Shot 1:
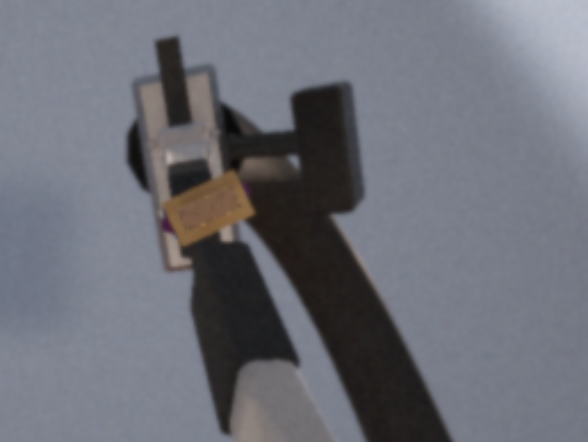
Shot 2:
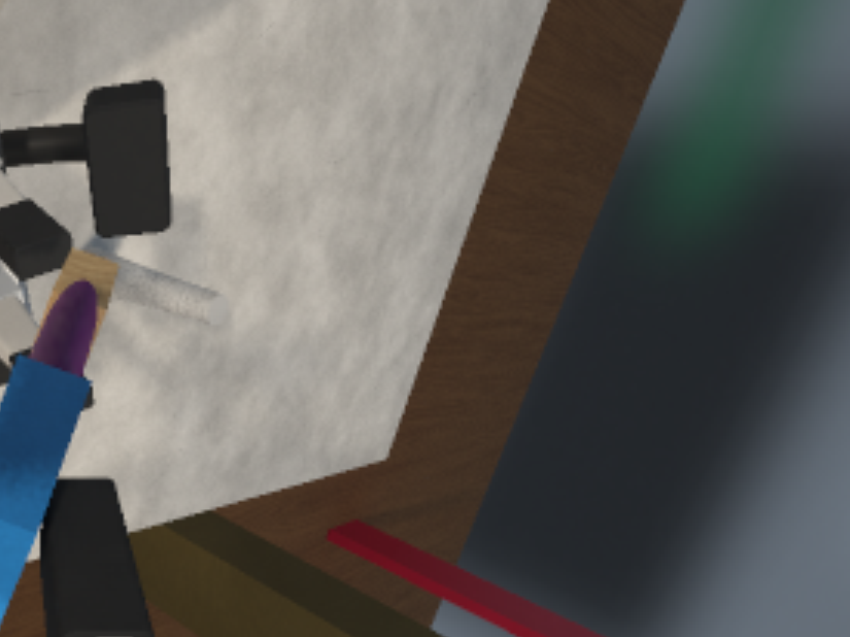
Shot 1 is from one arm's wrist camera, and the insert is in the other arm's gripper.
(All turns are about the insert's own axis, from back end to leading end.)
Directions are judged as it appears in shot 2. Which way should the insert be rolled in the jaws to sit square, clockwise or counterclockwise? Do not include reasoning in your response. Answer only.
counterclockwise
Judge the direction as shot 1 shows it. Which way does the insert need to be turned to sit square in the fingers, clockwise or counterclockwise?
clockwise
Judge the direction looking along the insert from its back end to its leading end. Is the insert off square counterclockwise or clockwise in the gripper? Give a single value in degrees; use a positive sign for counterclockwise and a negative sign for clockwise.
-16.3
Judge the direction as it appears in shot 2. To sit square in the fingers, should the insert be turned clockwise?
no
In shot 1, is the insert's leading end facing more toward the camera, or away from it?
toward
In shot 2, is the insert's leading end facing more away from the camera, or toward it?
away
